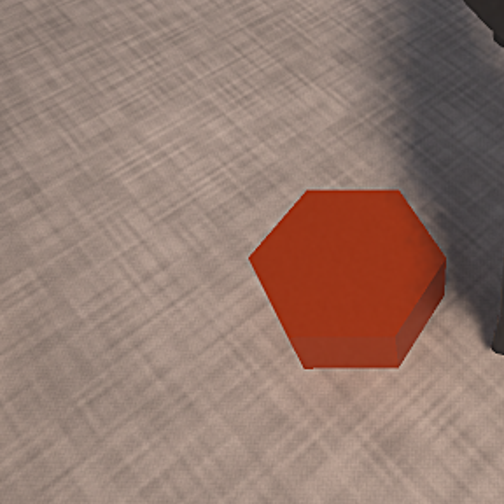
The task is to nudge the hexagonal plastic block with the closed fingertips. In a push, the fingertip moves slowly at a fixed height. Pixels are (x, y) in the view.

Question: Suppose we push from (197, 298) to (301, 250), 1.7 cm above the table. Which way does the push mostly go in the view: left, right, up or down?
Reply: right

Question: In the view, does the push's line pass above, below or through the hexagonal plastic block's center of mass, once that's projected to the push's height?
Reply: Above it

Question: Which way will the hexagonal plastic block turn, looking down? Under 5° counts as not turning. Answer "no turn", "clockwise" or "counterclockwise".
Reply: clockwise
